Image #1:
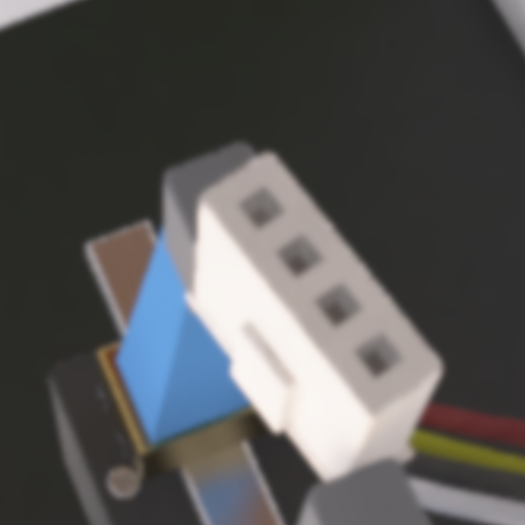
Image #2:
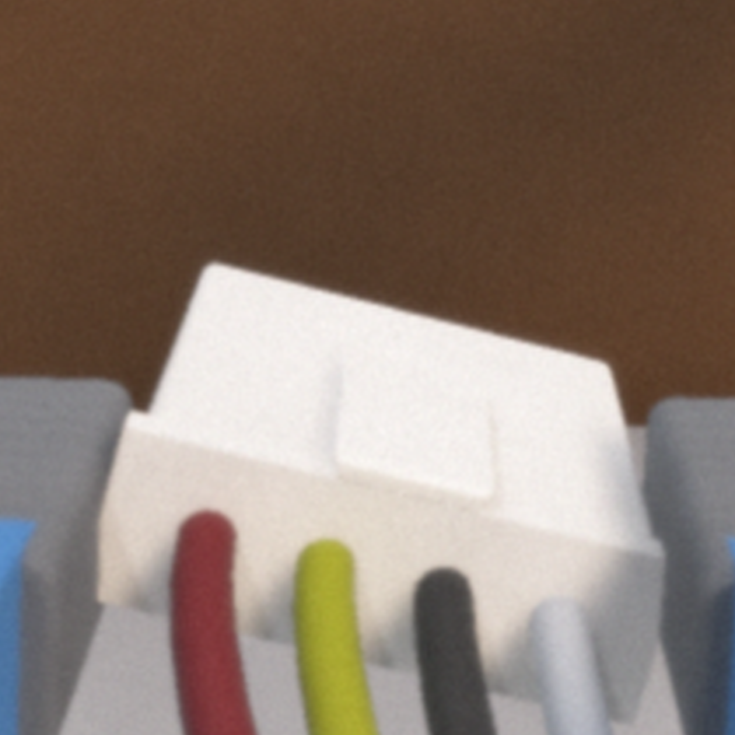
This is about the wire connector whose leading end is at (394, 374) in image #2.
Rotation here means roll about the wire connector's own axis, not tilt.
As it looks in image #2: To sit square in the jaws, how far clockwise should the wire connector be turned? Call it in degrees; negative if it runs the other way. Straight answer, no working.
-13
